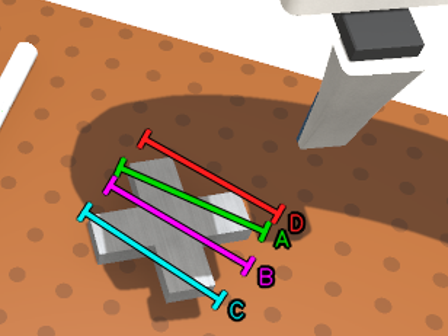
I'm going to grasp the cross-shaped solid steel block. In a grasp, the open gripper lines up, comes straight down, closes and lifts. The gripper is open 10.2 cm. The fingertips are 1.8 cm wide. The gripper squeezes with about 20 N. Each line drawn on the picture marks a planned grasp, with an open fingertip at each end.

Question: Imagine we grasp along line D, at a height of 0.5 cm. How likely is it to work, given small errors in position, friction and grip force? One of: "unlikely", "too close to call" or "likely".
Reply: unlikely
